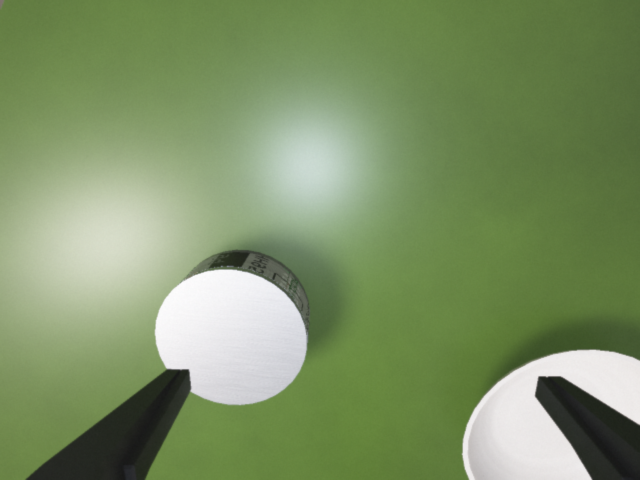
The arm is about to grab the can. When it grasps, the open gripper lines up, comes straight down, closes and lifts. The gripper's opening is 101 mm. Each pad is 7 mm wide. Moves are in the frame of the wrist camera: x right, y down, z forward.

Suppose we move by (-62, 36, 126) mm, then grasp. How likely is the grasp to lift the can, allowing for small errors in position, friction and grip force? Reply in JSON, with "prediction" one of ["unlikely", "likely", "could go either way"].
{"prediction": "could go either way"}
